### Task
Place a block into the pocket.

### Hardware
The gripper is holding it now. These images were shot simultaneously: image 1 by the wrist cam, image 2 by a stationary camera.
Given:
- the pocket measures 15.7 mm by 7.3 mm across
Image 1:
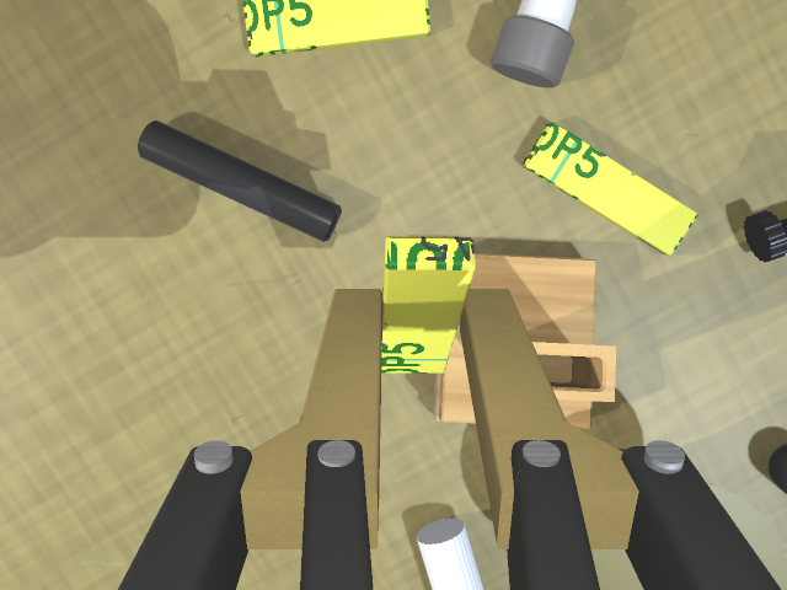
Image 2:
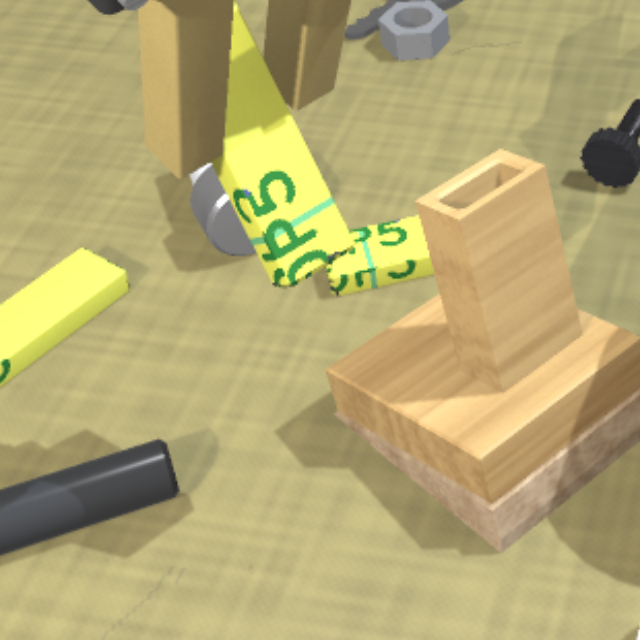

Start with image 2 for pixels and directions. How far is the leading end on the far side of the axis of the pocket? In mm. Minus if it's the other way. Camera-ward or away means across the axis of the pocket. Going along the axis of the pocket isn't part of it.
-18.1
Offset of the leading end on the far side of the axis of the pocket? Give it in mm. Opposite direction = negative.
-18.1
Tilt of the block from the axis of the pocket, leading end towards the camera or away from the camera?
Towards
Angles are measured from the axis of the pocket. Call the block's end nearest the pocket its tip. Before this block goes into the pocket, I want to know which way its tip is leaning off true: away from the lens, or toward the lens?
Toward the lens
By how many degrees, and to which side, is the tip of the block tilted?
11° to the right
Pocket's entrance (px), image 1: [569, 371]
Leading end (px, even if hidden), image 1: [411, 361]
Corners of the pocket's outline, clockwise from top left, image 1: [535, 354], [603, 357], [602, 389], [534, 386]
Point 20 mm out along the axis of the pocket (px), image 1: [594, 375]
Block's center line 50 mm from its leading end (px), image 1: [429, 254]
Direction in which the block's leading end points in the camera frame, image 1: [-0.03, 0.43, 0.90]
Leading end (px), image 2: [317, 268]
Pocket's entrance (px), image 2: [480, 183]
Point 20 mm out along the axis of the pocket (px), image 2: [457, 87]
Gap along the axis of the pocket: 2.5 mm
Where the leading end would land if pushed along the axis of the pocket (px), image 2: [320, 280]
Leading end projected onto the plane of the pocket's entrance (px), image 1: [411, 361]
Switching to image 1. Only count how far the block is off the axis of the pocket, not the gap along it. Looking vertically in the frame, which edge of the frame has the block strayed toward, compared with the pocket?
The top edge
